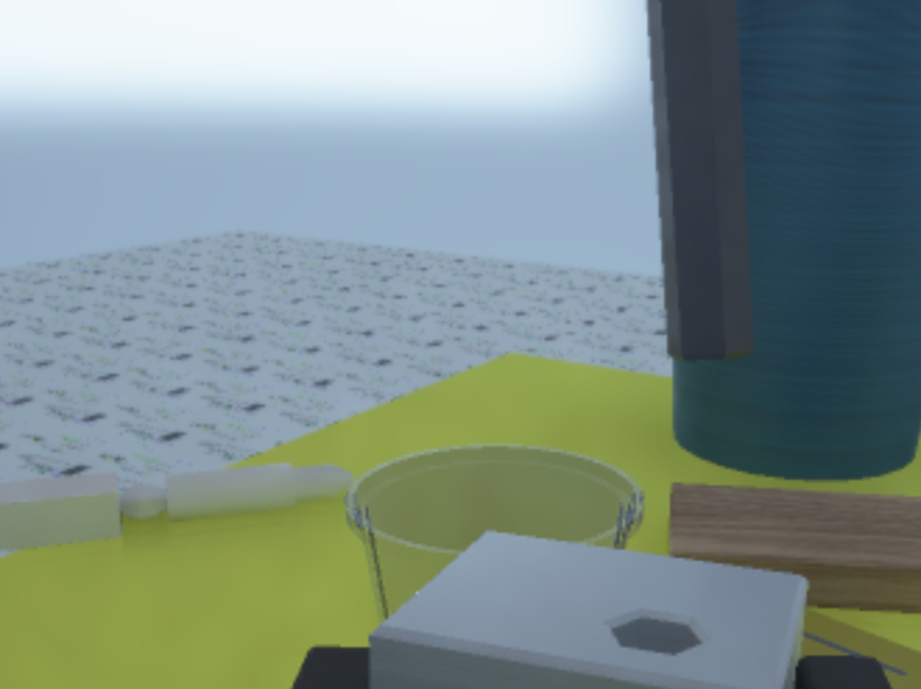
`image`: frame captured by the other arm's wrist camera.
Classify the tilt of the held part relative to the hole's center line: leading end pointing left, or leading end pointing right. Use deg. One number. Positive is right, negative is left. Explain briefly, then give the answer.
Leading end at [710, 357]
20 mm back along its center line: [696, 102]
If it were straight, that would be at [730, 98]
The difference has a component of 33.3 px left
At about 13.07 px/mm, that's 33.3 / 13.07 = 2.5 mm
Its back end leans asin(2.5 / 20) = 7° that way, so its leading end points right
Final answer: 7

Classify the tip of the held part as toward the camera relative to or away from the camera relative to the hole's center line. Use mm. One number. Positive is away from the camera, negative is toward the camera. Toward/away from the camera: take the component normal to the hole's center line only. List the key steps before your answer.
Leading end at [710, 357], hole at [656, 630]
Gap along the axis ≈ 21.6 mm
Pushed straight in, it lands at [691, 601]
Its miss has a component of 31.9 px away from the camera
Scale that way ≈ 4.83 px/mm
Offset = 31.9 / 4.83 = 6.6 mm
Final answer: 6.6

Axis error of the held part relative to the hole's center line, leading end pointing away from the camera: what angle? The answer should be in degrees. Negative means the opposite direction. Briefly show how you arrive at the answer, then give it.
If it were straight, the held part would be seen about 80° from end-on
It's seen about 86° from end-on
Its back end leans 86 - 80 = 6° away from the camera, so its leading end points toward the camera
Final answer: -6
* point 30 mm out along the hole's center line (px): [681, 258]
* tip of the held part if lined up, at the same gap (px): [673, 370]
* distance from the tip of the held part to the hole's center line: 7.2 mm
